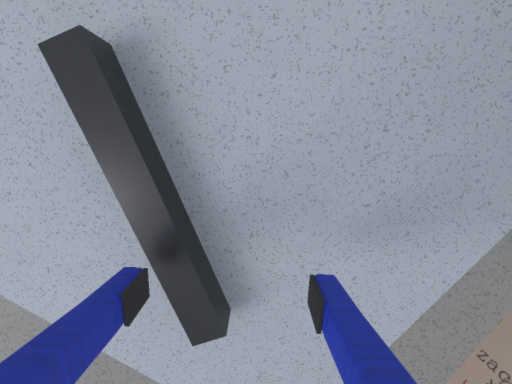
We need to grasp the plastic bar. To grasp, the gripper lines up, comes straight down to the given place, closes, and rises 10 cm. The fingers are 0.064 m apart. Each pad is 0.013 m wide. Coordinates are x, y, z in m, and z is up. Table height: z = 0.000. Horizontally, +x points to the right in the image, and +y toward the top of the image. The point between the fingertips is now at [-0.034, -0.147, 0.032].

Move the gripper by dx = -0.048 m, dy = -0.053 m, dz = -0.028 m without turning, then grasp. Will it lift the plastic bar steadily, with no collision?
No.

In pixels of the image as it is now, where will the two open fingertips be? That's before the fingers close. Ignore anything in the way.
[97, 334] and [209, 338]

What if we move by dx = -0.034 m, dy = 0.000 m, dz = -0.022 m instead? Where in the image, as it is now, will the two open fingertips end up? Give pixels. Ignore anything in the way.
[100, 254] and [229, 258]
